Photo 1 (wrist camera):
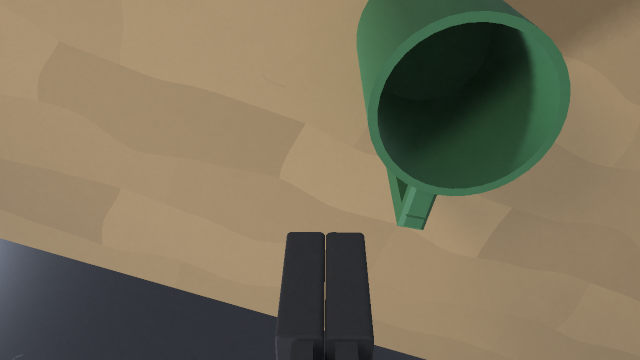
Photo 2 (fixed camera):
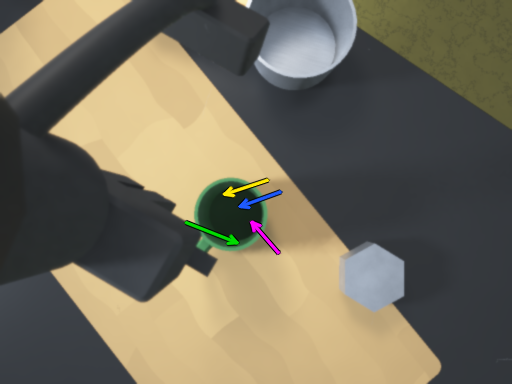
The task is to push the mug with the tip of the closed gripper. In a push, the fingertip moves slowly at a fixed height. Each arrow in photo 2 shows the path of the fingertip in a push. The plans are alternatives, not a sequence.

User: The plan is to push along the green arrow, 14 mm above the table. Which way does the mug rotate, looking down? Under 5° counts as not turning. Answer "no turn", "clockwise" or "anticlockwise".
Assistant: anticlockwise

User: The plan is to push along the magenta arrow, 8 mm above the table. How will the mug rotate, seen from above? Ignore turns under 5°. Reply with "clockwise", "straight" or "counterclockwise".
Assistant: counterclockwise
